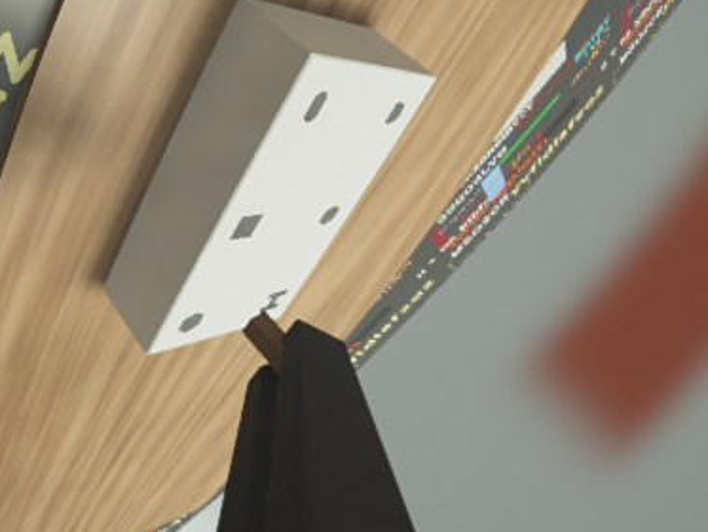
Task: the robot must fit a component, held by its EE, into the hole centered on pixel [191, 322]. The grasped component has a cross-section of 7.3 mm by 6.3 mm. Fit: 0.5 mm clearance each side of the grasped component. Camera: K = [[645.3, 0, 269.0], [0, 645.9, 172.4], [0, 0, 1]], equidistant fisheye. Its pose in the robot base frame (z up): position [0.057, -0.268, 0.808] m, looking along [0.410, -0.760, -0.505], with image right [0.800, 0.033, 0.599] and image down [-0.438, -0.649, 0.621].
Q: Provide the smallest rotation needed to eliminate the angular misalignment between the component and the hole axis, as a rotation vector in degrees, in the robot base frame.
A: [2, -1, 0]
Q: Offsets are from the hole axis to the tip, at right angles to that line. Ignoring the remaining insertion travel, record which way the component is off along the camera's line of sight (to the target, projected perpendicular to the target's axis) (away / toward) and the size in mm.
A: Toward, 30.8 mm
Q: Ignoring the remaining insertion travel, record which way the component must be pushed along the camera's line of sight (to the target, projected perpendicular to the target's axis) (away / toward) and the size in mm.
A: Away, 30.8 mm
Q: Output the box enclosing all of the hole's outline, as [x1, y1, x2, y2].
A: [178, 312, 203, 332]
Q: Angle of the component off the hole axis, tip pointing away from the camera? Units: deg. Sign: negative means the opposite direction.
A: 1.4
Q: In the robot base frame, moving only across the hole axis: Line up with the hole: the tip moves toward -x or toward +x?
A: -x
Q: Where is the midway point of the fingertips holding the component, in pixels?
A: [295, 359]
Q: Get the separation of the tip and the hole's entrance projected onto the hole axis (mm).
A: 22.9 mm
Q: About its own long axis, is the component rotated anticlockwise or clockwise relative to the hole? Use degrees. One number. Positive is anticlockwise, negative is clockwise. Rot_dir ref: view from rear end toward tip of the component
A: -8.9
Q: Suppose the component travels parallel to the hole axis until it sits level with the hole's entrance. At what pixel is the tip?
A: [193, 246]
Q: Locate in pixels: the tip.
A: [255, 323]
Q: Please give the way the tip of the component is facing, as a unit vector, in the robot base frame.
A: [-0.02, -0.03, -1.00]
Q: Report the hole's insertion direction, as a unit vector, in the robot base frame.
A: [0.00, 0.00, -1.00]
